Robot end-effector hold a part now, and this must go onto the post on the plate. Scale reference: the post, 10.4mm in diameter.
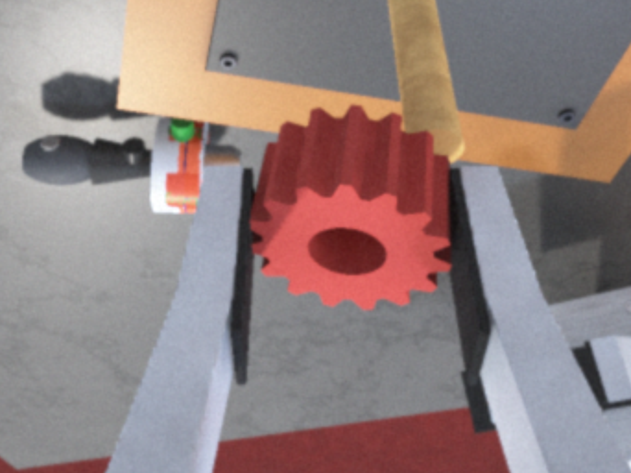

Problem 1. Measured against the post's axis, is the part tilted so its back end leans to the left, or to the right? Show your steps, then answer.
Leading end at [356, 171]
10 mm back along its center line: [351, 216]
If it were straight, that would be at [359, 217]
The difference has a component of 8.0 px to the left
At about 5.85 px/mm, that's 8.0 / 5.85 = 1.4 mm
Its back end leans asin(1.4 / 10) = 8° that way, so its leading end points to the right
Answer: Left

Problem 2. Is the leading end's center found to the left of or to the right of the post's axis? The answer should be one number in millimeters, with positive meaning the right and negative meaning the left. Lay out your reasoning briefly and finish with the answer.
Leading end at [356, 171], post at [435, 148]
Gap along the axis ≈ 4.5 mm
Pushed straight on, it lands at [355, 152]
Its miss has a component of 80.2 px to the left
Scale that way ≈ 5.46 px/mm
Offset = 80.2 / 5.46 = 14.7 mm
Answer: -14.7
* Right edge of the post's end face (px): [464, 145]
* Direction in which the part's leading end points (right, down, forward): [0.14, -0.64, 0.75]
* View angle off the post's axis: 49°
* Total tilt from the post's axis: 8°
